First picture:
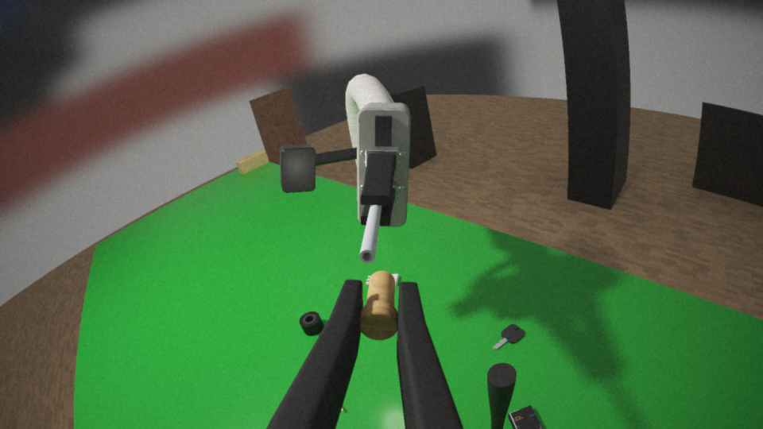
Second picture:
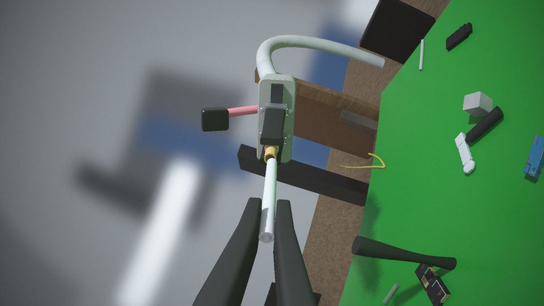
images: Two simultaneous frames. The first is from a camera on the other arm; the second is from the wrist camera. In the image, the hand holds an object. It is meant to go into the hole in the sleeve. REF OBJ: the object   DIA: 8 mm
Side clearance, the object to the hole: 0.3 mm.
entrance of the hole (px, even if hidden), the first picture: (382, 281)
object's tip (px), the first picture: (367, 256)
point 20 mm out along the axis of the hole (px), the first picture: (384, 258)
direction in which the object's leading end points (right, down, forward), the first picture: [-0.05, 0.37, -0.93]
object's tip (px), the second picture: (272, 162)
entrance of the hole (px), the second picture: (270, 158)
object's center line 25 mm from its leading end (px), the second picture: (270, 178)
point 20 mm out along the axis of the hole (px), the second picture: (268, 169)
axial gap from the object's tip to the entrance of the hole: 26 mm
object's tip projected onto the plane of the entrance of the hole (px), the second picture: (273, 149)
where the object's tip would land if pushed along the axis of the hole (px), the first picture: (362, 286)
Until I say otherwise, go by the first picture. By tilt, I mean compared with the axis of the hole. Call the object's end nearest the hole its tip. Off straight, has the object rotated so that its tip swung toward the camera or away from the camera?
Toward the camera
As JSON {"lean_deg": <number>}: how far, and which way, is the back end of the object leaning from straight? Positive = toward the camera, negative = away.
{"lean_deg": -2}
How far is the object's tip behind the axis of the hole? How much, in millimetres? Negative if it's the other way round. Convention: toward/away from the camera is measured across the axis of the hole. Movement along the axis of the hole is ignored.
4
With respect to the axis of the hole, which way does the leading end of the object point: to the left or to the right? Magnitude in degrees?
0 degrees
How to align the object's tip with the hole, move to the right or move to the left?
right
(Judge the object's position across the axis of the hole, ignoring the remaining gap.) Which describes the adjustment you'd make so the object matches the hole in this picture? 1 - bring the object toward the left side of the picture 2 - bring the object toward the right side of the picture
2
